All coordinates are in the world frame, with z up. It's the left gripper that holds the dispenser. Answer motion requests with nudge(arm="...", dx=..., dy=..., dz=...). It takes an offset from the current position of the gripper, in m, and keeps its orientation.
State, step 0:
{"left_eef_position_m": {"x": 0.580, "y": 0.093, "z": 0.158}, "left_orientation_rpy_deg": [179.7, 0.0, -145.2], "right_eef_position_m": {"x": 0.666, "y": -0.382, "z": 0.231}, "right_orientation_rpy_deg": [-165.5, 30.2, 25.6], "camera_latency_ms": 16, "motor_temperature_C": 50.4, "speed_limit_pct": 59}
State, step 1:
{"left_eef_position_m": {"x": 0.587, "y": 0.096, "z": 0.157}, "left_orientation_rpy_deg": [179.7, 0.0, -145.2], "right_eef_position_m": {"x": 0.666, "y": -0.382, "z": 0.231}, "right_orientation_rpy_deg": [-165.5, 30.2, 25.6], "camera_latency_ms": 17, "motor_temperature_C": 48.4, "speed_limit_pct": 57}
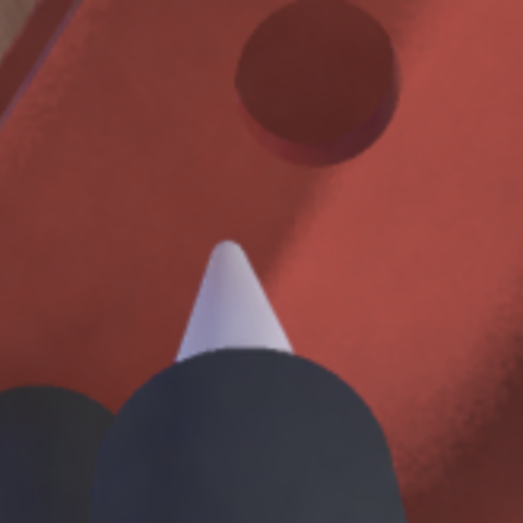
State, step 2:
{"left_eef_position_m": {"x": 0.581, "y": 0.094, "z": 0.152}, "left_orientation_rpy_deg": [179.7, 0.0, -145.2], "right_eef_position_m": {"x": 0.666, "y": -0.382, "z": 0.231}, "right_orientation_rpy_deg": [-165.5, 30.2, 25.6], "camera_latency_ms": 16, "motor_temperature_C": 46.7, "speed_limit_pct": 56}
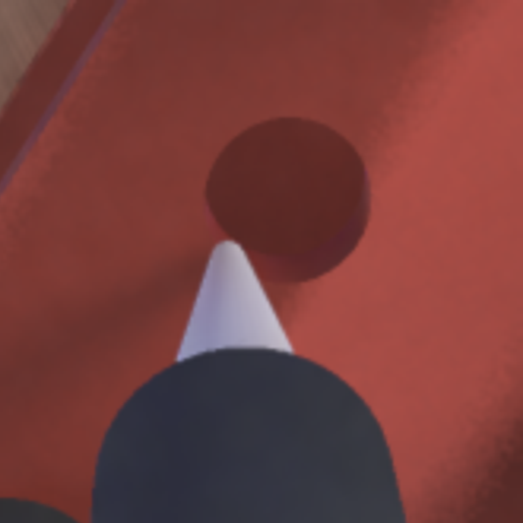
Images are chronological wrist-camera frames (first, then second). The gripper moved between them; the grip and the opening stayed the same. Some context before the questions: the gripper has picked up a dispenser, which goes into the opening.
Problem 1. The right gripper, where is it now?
{"x": 0.666, "y": -0.382, "z": 0.231}
